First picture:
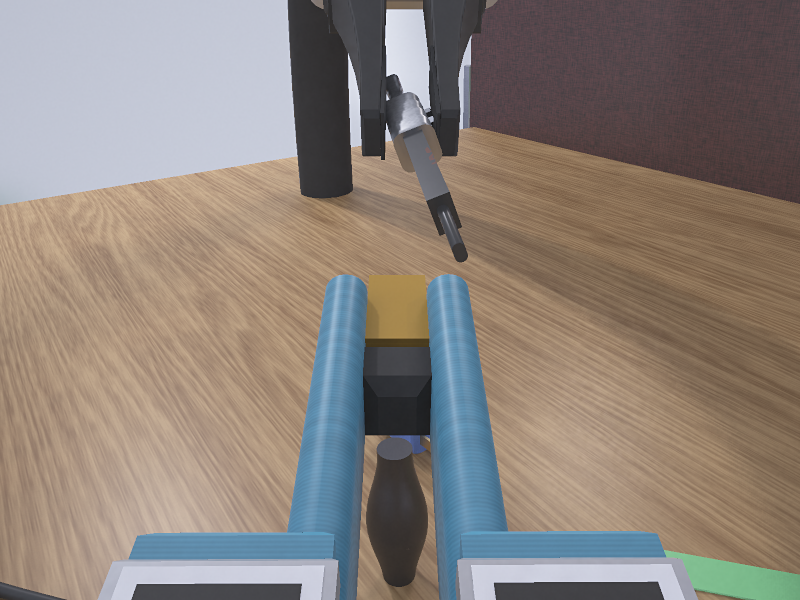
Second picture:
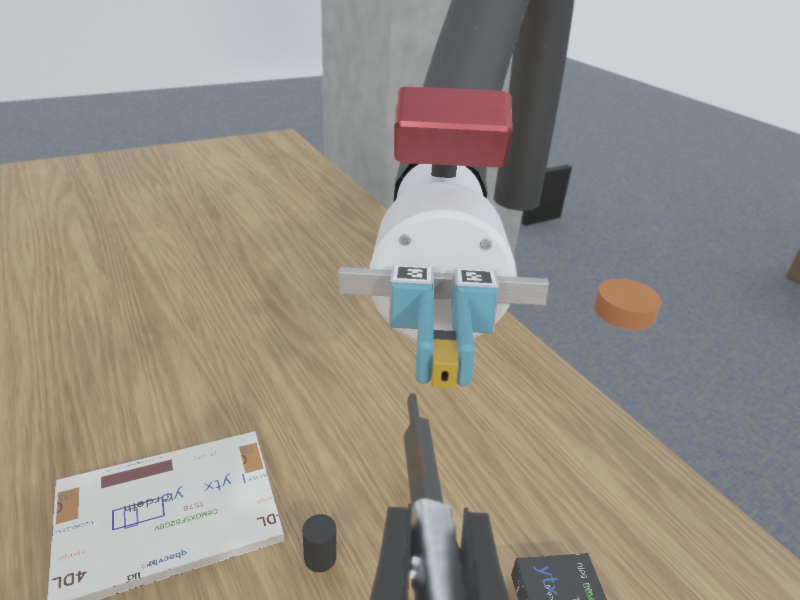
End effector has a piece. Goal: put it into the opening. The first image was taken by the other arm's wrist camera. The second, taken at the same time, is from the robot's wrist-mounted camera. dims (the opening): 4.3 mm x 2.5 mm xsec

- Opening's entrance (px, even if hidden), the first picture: (397, 301)
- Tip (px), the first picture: (460, 252)
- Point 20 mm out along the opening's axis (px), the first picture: (396, 236)
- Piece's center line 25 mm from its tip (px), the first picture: (434, 189)
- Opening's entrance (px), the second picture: (444, 376)
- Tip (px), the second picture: (411, 398)
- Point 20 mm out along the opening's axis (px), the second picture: (445, 413)
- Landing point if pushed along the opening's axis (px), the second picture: (413, 373)
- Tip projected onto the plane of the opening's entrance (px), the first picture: (467, 299)
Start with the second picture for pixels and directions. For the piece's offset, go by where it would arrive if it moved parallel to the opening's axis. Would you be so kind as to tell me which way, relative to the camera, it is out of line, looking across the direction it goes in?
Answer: Toward the camera
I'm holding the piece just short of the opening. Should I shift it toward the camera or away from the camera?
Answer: I should shift it away from the camera.
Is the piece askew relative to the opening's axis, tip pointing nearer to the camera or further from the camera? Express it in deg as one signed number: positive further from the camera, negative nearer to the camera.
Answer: -1
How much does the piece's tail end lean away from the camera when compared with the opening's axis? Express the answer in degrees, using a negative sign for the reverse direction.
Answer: 1
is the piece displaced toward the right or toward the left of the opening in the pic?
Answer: toward the left
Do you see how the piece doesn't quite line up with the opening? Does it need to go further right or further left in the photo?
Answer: It needs to go further right.
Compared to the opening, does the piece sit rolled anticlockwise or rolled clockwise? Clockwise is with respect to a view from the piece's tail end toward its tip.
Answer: Clockwise
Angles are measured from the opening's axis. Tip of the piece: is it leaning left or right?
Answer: Left.
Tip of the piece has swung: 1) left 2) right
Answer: 1
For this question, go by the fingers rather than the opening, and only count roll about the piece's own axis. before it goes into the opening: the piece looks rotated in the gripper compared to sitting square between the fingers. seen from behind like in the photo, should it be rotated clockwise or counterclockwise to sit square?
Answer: counterclockwise
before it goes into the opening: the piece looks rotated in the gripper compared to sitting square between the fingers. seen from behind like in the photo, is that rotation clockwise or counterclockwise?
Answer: clockwise
